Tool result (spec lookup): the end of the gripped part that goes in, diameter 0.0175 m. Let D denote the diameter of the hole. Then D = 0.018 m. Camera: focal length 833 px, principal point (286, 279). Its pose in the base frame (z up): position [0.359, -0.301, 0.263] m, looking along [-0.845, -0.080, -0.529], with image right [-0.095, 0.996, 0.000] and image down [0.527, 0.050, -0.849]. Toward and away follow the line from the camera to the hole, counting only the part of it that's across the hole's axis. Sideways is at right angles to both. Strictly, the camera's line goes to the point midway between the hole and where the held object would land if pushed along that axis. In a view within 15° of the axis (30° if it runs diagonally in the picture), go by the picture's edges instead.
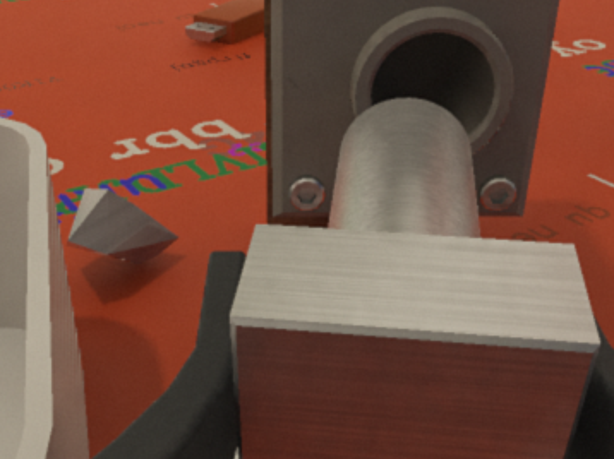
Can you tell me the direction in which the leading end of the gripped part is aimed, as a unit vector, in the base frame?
[-1.00, 0.03, 0.08]

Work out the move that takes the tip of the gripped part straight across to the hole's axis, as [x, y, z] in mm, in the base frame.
[-0.5, 5.3, 4.2]

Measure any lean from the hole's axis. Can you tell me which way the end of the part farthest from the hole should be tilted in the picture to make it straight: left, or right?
Right

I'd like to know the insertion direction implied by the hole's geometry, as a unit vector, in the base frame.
[-1.00, -0.09, 0.00]

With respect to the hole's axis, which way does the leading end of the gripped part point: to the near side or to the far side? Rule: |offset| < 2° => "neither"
neither

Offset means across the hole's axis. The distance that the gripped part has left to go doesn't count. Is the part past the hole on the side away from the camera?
Yes

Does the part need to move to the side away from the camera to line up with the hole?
No

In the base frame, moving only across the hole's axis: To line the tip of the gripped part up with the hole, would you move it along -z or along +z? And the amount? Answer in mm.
+z, 4 mm

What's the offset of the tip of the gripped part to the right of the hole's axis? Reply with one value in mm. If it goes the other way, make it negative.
-7

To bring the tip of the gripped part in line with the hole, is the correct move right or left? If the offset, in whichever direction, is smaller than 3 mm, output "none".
right
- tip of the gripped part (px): (404, 158)
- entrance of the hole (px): (433, 96)
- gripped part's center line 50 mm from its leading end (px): (397, 432)
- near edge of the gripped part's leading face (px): (382, 101)
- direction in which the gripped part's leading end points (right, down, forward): [0.13, -0.59, 0.80]
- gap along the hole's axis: 13 mm
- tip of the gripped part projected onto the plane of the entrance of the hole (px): (394, 123)
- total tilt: 9°
